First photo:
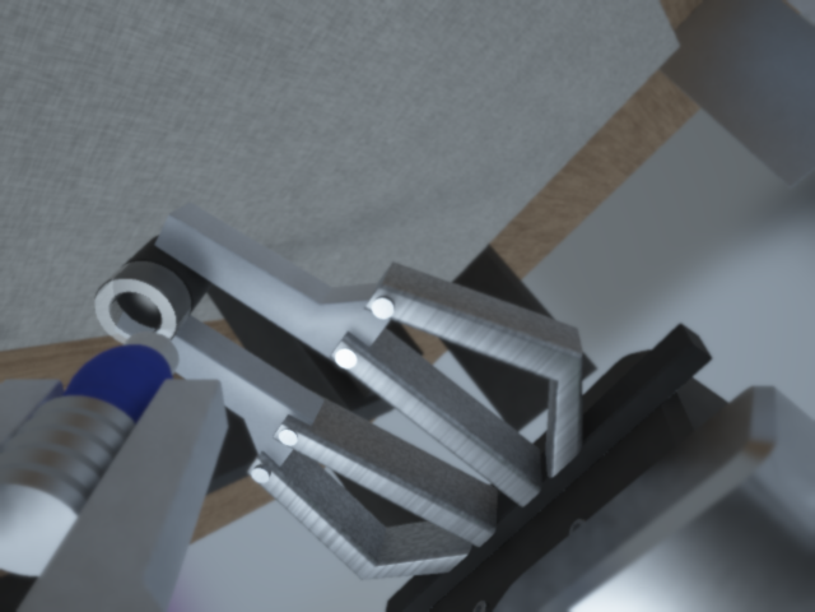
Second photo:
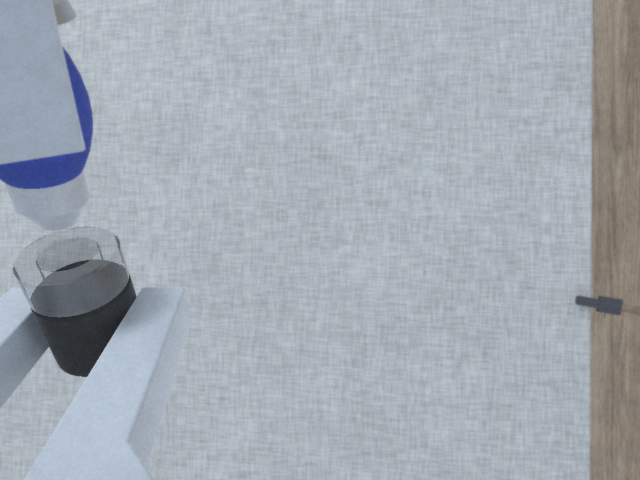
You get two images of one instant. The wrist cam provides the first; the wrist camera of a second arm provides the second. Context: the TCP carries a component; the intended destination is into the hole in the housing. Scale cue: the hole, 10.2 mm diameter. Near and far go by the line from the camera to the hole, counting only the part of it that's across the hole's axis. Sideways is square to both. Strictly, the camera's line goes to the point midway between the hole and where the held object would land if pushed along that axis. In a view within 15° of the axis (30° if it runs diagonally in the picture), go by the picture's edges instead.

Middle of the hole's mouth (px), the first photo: (135, 315)
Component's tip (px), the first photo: (159, 345)
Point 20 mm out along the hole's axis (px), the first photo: (84, 372)
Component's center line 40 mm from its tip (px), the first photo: (42, 504)
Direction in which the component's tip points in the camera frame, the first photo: [-0.01, -0.44, 0.90]
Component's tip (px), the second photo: (58, 221)
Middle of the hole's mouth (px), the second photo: (67, 252)
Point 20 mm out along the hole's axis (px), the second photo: (26, 146)
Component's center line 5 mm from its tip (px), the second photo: (50, 191)
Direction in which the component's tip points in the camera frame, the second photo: [-0.08, 0.81, 0.59]
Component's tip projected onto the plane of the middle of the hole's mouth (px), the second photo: (81, 281)
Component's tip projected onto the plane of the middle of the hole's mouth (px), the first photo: (182, 313)

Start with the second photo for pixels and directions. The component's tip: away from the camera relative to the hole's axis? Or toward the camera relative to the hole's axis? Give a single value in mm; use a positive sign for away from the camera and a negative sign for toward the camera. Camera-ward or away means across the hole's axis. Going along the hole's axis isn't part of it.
-9.9

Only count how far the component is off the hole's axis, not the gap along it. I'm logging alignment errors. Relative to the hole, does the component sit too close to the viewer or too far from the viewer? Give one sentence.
It sits too close to the viewer.

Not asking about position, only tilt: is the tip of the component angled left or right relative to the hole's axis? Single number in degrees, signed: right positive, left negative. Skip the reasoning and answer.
-3

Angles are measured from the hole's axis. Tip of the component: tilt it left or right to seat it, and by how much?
Right by 3°

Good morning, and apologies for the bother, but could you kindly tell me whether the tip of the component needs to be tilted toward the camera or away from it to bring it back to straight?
Toward

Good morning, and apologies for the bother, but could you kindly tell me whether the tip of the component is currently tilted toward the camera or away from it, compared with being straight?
Away
